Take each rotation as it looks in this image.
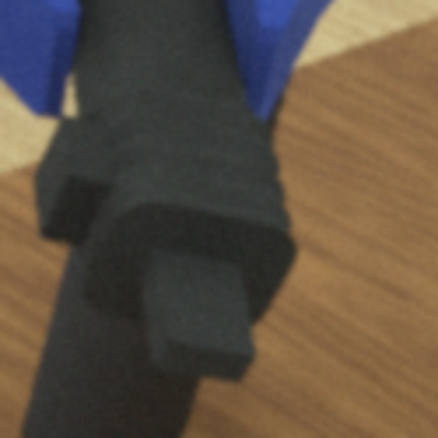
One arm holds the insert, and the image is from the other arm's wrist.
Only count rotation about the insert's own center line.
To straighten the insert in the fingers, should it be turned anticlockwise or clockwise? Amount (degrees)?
anticlockwise, 12°
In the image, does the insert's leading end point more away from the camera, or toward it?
toward
